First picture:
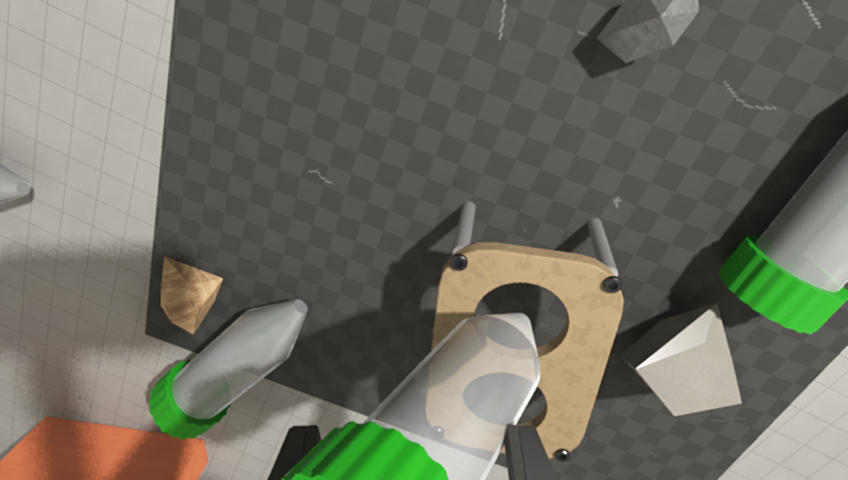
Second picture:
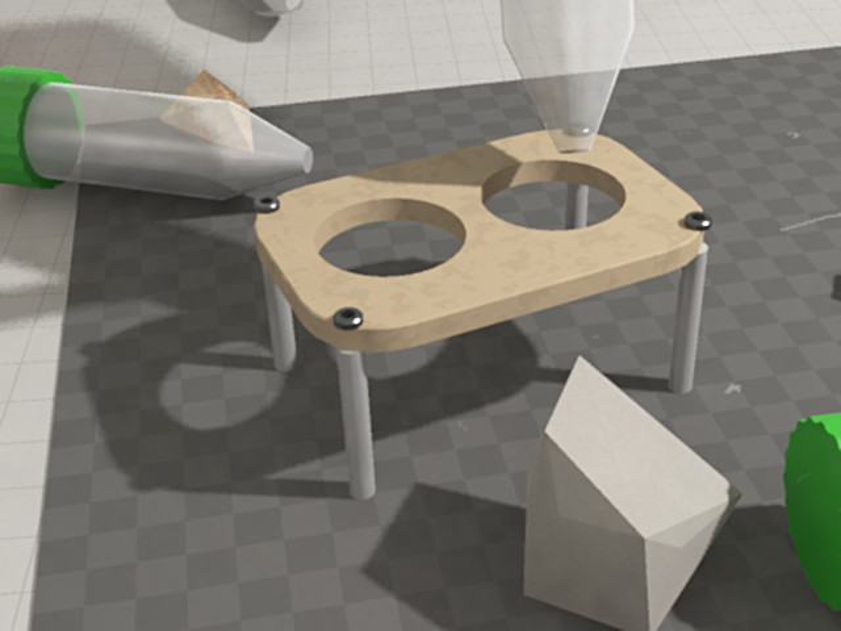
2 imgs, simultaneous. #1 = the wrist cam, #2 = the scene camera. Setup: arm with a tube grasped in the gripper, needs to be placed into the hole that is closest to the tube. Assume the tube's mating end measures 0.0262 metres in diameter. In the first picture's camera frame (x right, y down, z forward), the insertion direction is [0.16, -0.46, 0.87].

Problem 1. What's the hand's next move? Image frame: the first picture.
Tilt the tube's rear end 19° to the right and 9° away from the viewer, pivoting on its tip. Move the tube 6 mm away from the viewer. Then slide it straight in.
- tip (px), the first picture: [520, 322]
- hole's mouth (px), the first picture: [520, 322]
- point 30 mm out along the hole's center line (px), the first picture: [521, 388]
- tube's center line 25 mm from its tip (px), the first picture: [489, 363]
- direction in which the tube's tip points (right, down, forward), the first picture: [0.48, -0.30, 0.82]
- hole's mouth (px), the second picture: [552, 193]
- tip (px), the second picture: [574, 151]
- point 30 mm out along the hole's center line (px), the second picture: [556, 56]
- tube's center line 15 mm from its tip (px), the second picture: [570, 77]
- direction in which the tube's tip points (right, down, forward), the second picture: [0.08, 0.97, 0.24]
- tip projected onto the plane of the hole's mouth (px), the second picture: [573, 185]
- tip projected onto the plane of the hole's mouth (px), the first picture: [519, 307]
